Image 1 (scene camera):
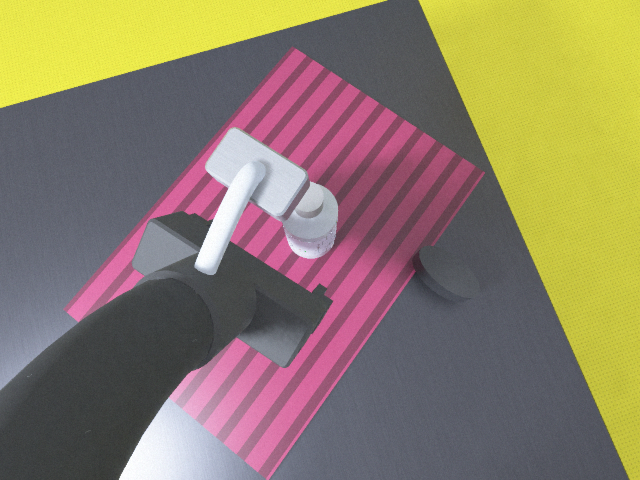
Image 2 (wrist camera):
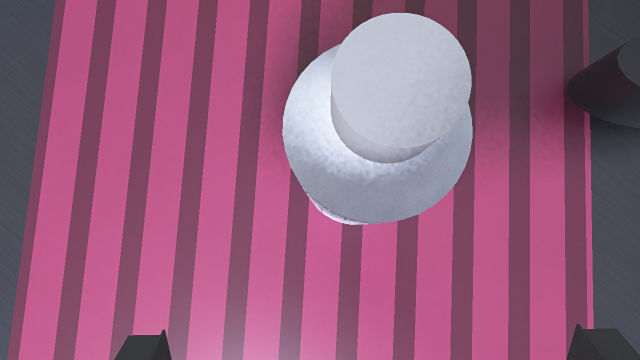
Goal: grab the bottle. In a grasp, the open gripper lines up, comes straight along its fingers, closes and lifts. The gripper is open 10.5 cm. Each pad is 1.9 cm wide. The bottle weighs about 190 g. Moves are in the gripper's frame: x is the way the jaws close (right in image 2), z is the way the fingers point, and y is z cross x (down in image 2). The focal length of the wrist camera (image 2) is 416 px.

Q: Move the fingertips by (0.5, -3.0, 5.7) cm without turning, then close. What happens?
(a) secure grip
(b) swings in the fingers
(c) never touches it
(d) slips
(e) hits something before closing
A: a
